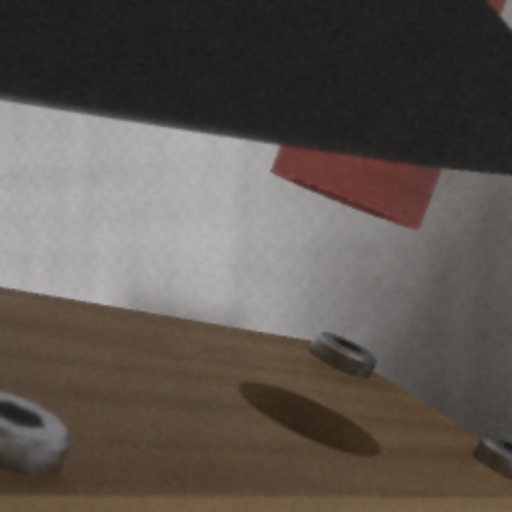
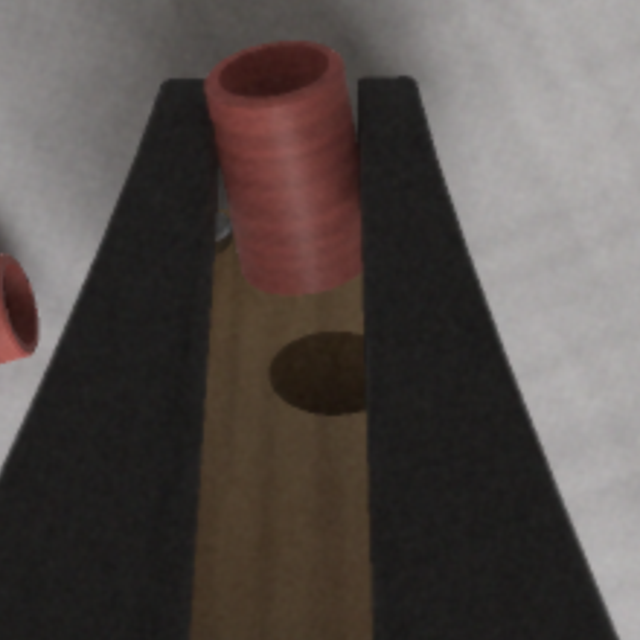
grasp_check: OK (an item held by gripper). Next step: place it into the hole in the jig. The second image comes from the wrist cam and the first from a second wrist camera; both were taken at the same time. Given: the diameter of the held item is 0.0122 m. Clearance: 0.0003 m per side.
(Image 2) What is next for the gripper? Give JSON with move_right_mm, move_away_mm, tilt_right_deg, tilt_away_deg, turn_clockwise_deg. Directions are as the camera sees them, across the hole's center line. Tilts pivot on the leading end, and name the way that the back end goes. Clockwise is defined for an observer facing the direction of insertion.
{"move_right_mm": 2.4, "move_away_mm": 5.1, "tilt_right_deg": 8, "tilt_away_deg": -4, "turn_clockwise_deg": 0}
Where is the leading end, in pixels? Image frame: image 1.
(345, 201)
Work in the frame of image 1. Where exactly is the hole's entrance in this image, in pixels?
(310, 418)
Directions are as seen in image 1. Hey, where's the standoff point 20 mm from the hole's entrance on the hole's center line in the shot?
(415, 196)
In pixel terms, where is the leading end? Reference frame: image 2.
(307, 257)
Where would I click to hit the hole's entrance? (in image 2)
(334, 372)
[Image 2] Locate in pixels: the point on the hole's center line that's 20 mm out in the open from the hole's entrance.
(332, 201)
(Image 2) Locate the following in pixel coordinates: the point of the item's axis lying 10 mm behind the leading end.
(290, 161)
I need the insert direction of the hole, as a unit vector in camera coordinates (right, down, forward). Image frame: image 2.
[0.00, 0.87, 0.50]
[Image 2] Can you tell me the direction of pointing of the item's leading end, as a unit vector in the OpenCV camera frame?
[0.14, 0.89, 0.44]
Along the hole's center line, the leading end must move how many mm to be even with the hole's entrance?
17.5 mm
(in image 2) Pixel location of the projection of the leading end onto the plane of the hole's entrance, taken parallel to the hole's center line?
(310, 407)
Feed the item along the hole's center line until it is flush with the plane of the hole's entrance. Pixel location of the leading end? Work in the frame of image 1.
(253, 401)
